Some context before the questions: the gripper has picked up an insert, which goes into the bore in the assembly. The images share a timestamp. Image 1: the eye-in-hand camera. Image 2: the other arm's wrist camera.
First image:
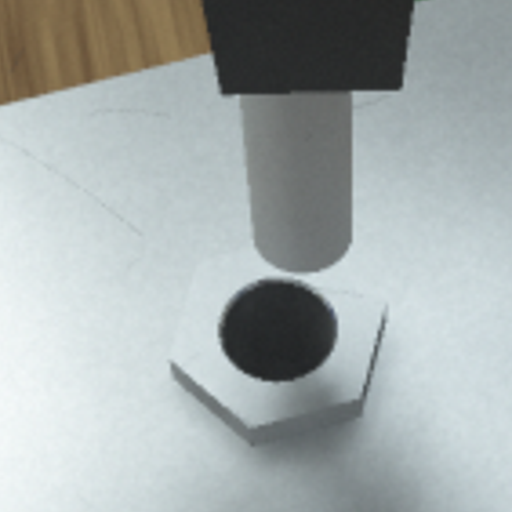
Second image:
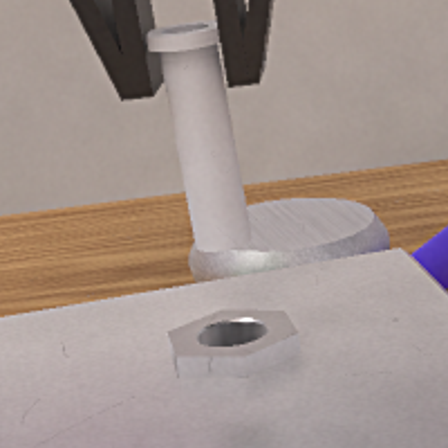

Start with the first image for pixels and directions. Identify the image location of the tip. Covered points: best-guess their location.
(302, 232)

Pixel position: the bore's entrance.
(278, 329)

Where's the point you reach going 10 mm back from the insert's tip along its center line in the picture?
(298, 133)

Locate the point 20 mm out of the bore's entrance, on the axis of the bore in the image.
(265, 167)

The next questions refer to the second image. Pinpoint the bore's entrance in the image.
(232, 332)

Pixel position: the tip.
(224, 242)

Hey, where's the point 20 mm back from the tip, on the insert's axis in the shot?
(198, 104)

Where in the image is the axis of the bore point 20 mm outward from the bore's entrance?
(216, 197)

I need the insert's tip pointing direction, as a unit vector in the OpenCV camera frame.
[0.10, 0.95, 0.28]

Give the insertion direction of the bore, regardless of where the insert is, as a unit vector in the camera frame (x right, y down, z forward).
[0.05, 0.96, 0.27]

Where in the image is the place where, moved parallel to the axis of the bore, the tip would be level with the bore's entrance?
(234, 325)

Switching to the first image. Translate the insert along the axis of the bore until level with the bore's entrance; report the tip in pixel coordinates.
(307, 328)

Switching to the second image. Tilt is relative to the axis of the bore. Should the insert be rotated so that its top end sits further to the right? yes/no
yes

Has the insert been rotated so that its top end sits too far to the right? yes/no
no

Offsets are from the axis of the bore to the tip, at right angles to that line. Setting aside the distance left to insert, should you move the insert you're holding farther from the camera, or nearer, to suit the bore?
Nearer

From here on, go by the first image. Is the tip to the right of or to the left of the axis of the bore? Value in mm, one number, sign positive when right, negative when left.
3
